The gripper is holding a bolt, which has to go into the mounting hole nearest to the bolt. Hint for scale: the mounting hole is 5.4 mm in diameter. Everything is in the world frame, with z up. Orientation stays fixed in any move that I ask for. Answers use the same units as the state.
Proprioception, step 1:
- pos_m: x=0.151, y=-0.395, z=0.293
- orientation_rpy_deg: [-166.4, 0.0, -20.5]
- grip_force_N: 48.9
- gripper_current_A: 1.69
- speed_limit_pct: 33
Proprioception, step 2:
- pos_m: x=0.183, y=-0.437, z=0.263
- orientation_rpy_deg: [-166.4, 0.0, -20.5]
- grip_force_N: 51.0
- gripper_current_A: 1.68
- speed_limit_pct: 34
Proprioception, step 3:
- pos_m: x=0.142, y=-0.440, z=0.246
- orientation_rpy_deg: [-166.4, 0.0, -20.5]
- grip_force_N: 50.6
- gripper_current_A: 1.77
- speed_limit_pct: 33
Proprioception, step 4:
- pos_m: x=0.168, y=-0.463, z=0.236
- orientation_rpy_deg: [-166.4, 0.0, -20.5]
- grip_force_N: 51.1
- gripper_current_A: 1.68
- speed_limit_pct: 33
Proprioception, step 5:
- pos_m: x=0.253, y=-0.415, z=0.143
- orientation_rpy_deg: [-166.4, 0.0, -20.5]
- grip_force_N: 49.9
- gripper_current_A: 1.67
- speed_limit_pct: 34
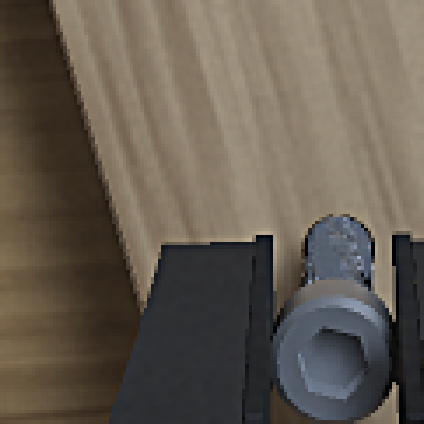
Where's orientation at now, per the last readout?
[-166.4, 0.0, -20.5]
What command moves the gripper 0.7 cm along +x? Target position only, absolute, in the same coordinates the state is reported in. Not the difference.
x=0.260, y=-0.415, z=0.143
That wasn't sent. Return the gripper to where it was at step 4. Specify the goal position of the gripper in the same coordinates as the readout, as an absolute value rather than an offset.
x=0.168, y=-0.463, z=0.236
